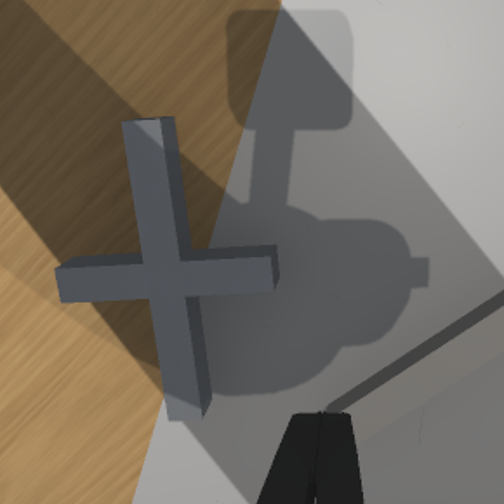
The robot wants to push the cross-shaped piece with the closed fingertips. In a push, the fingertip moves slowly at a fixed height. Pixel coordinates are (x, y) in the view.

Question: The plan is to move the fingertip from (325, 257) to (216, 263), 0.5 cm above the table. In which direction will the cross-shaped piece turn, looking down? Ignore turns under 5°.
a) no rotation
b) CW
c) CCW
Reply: a
